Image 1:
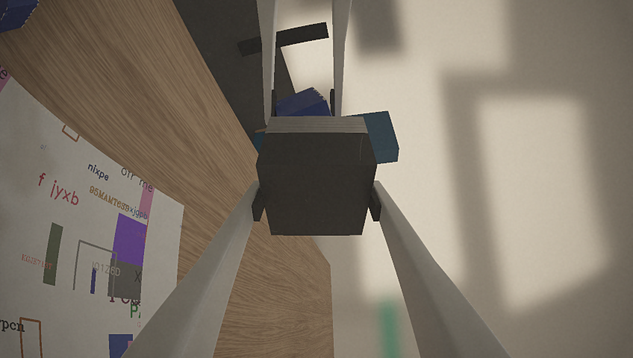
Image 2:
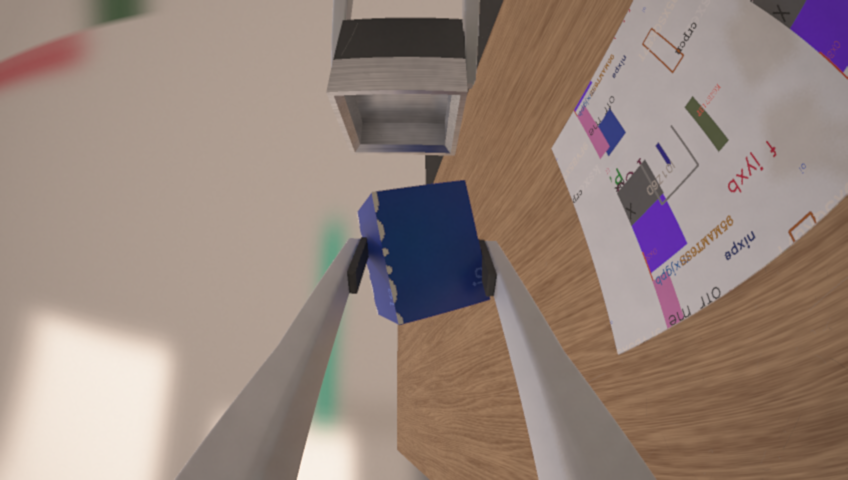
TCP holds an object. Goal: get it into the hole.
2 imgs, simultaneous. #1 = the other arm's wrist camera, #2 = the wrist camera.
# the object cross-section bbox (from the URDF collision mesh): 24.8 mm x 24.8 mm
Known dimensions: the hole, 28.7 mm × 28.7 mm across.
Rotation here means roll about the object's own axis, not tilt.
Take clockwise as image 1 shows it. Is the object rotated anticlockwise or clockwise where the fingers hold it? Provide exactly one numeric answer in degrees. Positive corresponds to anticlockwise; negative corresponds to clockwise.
19.3
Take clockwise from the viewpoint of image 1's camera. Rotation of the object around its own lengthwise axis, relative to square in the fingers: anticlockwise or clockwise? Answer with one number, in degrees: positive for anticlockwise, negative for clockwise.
19.3
